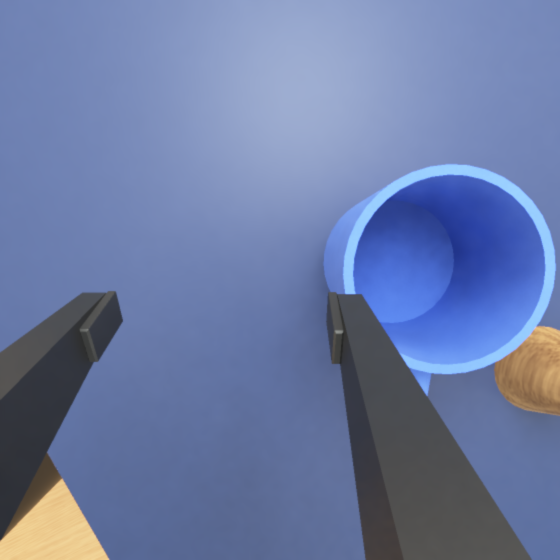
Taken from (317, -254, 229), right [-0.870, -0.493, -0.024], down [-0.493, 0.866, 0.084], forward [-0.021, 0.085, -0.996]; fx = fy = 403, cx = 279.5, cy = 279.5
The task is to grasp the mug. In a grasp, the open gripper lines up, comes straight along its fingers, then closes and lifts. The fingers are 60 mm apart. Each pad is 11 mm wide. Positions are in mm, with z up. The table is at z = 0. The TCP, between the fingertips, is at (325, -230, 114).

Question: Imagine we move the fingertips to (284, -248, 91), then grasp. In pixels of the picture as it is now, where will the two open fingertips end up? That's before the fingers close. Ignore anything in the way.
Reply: (276, 309) and (450, 310)

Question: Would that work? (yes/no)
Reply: no
